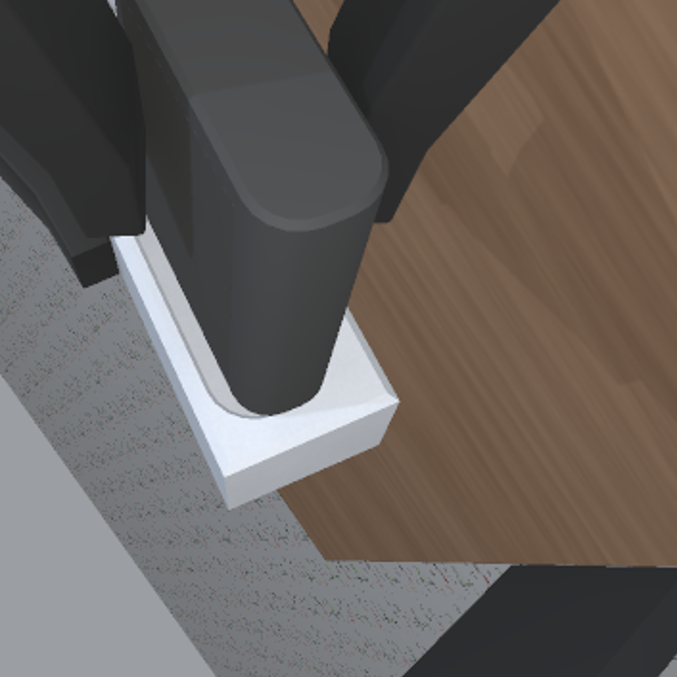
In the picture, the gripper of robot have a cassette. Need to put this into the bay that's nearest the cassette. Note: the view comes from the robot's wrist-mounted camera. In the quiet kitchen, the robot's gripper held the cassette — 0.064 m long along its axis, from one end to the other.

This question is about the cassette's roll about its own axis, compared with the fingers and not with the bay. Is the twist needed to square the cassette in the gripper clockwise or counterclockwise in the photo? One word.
clockwise
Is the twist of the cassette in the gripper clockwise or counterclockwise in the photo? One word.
counterclockwise
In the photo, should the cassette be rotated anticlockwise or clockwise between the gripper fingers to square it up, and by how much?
It should be rotated 23° clockwise between the fingers.
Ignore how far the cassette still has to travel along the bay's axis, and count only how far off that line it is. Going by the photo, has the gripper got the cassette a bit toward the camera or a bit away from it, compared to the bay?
A bit toward the camera, 3 mm.
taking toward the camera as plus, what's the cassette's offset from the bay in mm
+3 mm
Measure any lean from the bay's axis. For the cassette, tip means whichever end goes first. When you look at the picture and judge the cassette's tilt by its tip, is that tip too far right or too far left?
The tip is too far left.
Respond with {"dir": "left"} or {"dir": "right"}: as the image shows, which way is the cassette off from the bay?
{"dir": "right"}
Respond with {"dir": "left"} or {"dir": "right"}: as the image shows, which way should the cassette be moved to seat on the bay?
{"dir": "left"}
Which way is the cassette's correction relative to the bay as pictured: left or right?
Left
